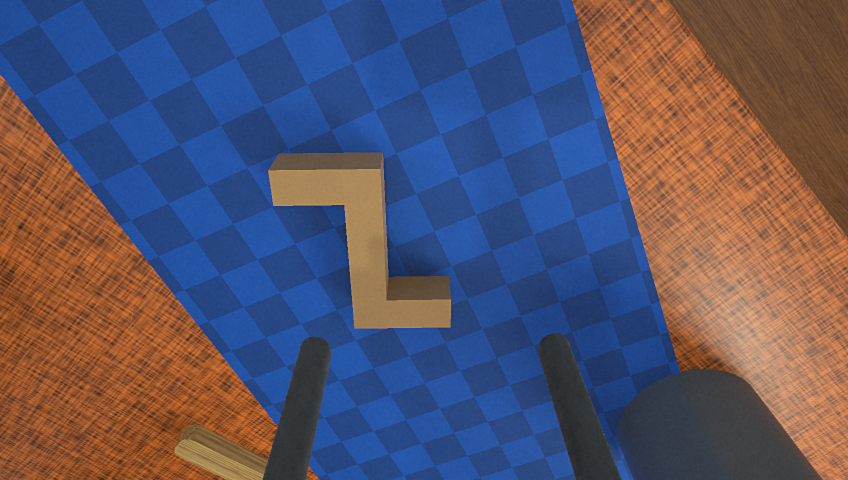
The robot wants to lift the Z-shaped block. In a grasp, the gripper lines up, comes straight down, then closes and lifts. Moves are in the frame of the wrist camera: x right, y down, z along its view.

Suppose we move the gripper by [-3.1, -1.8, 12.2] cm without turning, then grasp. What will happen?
The fingers miss it, and close on air.

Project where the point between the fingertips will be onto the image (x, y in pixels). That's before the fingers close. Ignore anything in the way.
[362, 258]

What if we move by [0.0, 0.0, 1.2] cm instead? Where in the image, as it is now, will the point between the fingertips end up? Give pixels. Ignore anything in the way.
[433, 337]

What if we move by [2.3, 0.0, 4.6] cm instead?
[501, 319]

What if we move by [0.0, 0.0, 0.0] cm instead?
[434, 347]

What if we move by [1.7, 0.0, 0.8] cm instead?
[499, 340]

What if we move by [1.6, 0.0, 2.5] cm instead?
[486, 329]
